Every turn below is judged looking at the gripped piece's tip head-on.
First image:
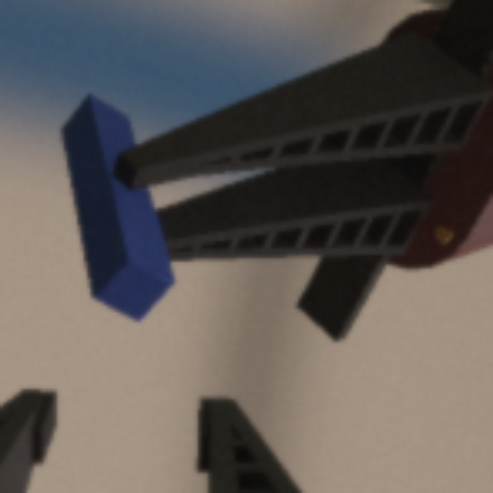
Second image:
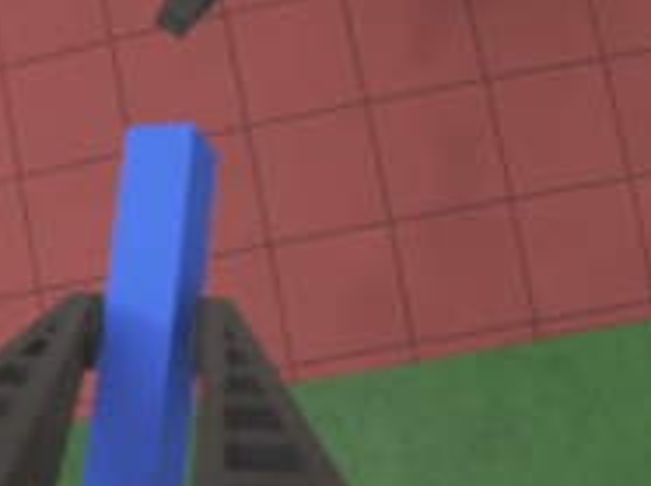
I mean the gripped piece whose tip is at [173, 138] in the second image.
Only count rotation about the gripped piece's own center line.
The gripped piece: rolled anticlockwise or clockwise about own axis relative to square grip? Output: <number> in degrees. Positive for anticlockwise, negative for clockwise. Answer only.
-20
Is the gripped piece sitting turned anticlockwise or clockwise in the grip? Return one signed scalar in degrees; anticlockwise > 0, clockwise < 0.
-20
